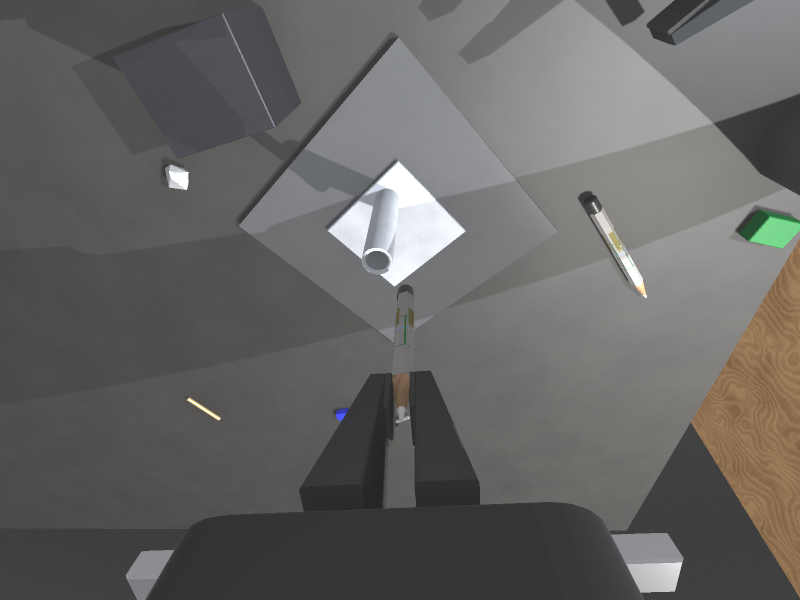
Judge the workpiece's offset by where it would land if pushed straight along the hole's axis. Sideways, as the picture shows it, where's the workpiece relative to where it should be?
Too far right

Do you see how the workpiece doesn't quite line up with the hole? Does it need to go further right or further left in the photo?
It needs to go further left.

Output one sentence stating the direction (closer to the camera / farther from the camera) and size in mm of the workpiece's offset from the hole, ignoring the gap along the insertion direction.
The workpiece is 16.4 mm farther from the camera.

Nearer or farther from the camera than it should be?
farther

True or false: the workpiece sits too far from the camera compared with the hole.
True

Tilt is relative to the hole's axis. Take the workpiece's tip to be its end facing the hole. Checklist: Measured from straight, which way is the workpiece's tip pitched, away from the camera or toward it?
The tip is pitched 17° away from the camera.

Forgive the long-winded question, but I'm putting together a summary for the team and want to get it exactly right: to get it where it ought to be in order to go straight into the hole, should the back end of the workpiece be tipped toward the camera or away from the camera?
Away

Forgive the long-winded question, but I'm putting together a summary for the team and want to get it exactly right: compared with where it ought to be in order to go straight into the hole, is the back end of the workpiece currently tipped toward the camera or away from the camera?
Toward
